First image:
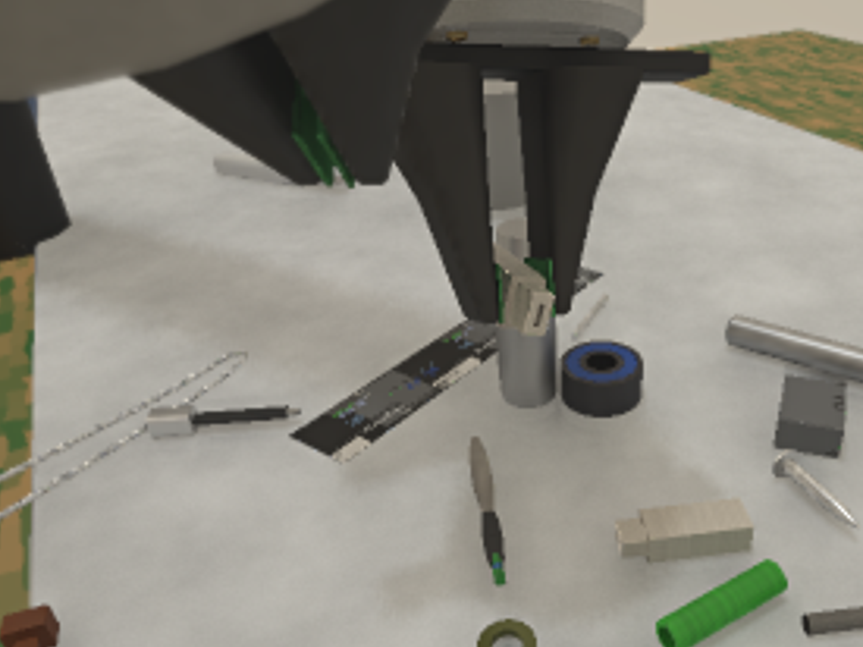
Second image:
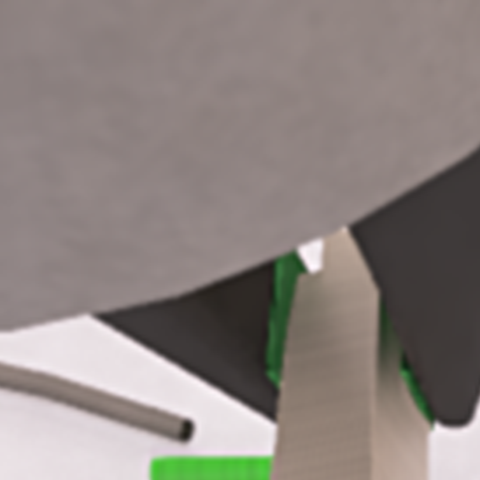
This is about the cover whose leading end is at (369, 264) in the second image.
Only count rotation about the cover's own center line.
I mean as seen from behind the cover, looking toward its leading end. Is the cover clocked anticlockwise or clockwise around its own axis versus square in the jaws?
anticlockwise

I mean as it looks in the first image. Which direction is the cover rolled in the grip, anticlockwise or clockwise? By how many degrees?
12.7 degrees clockwise

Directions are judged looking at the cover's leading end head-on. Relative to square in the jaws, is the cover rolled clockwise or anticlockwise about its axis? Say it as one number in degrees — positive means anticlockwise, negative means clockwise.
-12.7
